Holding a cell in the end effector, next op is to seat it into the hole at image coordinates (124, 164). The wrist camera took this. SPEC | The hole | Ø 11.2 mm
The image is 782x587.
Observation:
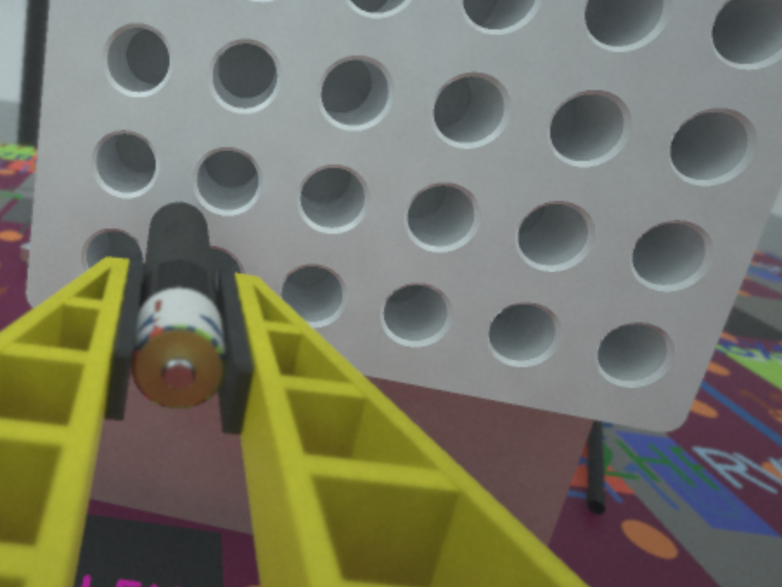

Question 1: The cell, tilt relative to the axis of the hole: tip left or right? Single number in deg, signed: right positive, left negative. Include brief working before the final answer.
Tip at [178, 228]
30 mm back along its center line: [178, 308]
If it were straight, that would be at [149, 303]
The difference has a component of 29.2 px right
At about 7.52 px/mm, that's 29.2 / 7.52 = 3.9 mm
Its back end leans asin(3.9 / 30) = 7° that way, so its tip points left
Answer: -7

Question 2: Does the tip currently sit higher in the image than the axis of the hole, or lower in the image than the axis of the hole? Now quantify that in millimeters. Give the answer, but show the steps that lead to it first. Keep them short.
Tip at [178, 228], hole at [124, 164]
Gap along the axis ≈ 3.3 mm
Pushed straight in, it lands at [180, 223]
Its miss has a component of 56.7 px down in the image
Scale that way ≈ 5.24 px/mm
Offset = 56.7 / 5.24 = 10.8 mm
Answer: lower, 10.8 mm
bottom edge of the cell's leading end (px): [178, 255]
